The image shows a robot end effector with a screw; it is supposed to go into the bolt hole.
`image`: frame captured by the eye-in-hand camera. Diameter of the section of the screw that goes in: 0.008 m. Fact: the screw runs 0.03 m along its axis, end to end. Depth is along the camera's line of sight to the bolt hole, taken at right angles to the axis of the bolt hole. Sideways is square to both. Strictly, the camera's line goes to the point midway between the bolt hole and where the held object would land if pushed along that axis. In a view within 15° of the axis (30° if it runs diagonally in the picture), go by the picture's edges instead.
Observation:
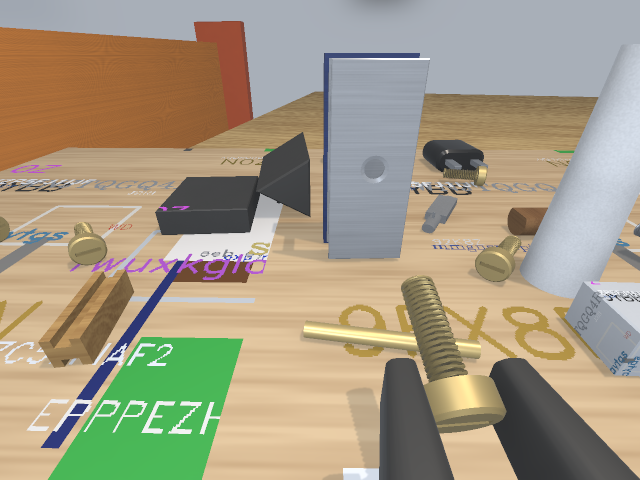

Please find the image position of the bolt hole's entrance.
(374, 169)
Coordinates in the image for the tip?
(416, 283)
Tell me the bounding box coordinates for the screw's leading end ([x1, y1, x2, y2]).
[400, 274, 432, 292]
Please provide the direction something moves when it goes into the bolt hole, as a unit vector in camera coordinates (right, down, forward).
[-0.03, -0.50, 0.86]
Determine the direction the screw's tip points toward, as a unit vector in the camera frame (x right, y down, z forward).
[-0.07, -0.74, 0.67]
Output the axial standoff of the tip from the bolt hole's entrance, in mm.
69.9 mm
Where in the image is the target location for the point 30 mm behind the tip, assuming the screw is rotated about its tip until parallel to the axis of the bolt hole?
(470, 400)
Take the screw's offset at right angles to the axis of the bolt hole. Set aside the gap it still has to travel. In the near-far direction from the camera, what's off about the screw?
It's too far from the camera.
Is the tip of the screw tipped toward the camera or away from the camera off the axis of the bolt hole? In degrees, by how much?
toward, 16 deg
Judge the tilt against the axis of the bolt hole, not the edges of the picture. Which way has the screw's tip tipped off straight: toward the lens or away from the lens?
Toward the lens, by 16°.
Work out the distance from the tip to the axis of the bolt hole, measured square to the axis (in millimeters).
6.3 mm
